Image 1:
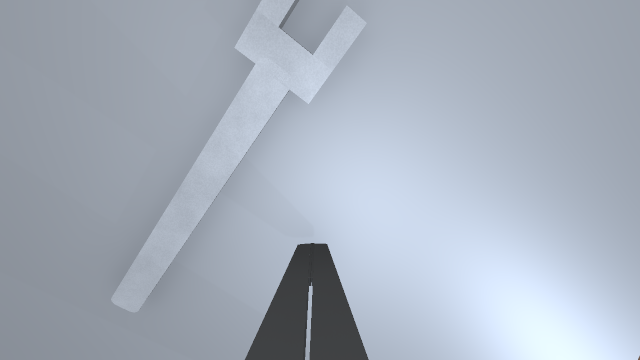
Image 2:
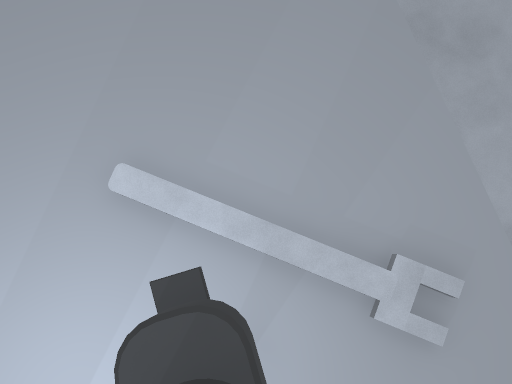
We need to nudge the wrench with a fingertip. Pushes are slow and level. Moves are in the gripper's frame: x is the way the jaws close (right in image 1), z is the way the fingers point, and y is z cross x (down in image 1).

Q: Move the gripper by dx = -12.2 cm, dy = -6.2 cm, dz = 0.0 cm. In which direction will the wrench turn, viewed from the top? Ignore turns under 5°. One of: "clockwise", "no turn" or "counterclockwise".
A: clockwise
